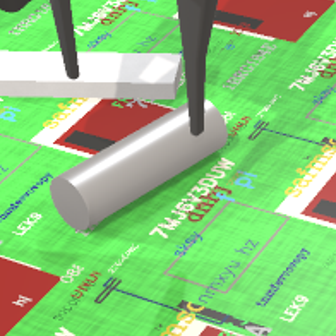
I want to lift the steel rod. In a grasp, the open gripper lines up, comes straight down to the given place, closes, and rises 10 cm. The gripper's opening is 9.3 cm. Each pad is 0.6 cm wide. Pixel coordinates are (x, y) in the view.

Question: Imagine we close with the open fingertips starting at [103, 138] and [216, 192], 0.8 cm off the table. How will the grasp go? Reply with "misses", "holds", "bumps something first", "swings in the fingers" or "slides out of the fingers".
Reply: holds
